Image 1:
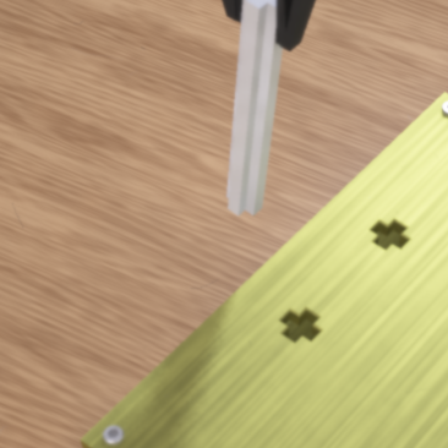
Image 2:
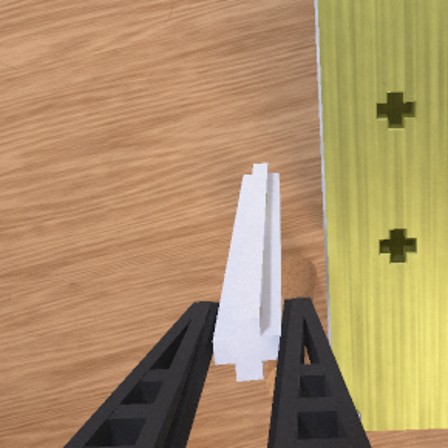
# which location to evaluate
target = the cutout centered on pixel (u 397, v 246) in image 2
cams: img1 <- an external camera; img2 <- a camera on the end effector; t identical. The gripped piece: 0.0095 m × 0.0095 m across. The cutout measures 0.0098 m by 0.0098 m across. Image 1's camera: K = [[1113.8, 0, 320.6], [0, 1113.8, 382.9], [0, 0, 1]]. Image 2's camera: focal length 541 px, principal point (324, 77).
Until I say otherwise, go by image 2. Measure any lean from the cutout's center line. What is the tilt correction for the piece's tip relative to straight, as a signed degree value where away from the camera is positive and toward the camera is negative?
-2°
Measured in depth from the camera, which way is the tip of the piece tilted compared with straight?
Away from the camera
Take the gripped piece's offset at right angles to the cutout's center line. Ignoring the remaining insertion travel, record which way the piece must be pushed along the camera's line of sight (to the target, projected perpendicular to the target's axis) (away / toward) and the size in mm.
Away, 21 mm
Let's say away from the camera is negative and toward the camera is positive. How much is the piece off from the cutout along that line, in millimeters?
+21 mm
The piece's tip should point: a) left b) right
b
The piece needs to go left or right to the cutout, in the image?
Right
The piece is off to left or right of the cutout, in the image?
Left
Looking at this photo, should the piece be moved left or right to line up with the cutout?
It should be moved right.
